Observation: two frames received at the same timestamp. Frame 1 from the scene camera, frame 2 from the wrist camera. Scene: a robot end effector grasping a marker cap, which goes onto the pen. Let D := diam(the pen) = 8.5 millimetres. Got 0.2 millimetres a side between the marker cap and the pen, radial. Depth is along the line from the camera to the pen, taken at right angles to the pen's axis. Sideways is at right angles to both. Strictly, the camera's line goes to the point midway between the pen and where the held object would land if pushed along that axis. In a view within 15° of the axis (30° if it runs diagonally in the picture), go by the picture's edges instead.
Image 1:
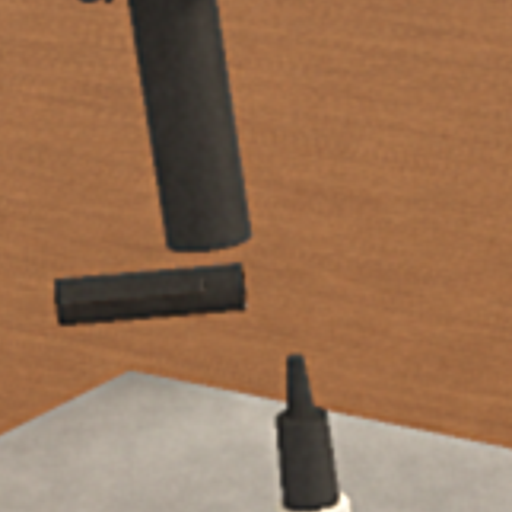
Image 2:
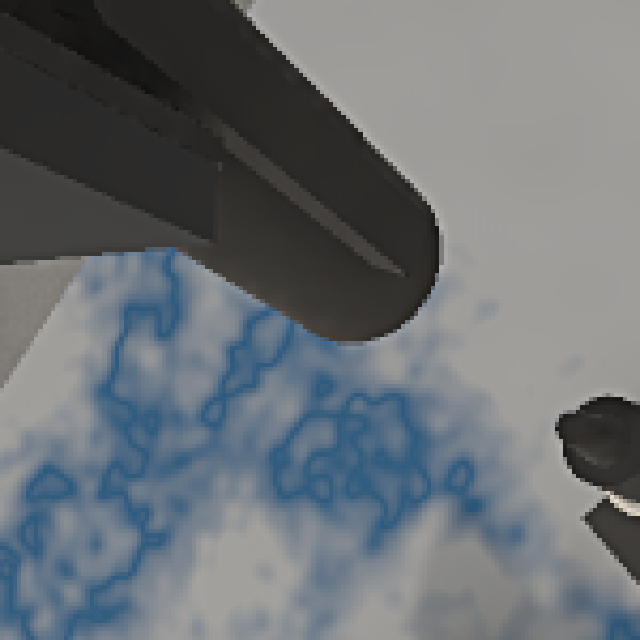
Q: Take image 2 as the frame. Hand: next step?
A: Tilt the marker cap's back end 5° toward the bottom of the picture and 5° to the far side, pivoting on its leading end. Move the marker cap 4.7 mm toward the bottom of the picture and 11.3 mm to the near side. Then guide it straight on.
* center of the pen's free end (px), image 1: [294, 357]
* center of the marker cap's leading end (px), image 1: [209, 243]
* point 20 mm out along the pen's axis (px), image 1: [279, 219]
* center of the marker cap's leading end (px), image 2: [359, 258]
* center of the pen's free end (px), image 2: [570, 427]
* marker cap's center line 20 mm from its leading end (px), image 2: [229, 155]
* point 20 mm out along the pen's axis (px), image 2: [469, 387]
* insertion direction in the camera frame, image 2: [0.39, 0.05, 0.92]
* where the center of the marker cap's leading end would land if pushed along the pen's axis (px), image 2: [475, 317]
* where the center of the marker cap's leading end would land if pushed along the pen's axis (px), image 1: [226, 382]
